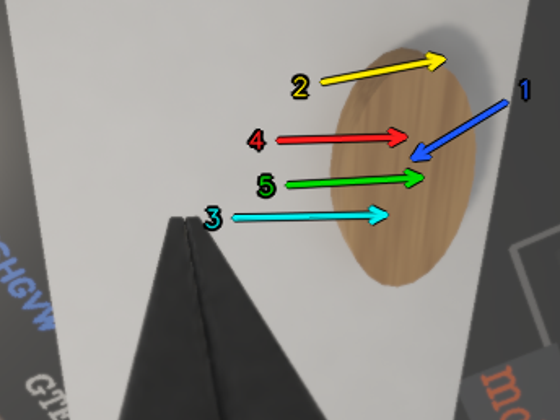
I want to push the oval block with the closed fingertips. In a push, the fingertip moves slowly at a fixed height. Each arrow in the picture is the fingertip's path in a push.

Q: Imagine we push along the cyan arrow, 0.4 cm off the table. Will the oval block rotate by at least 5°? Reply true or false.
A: true
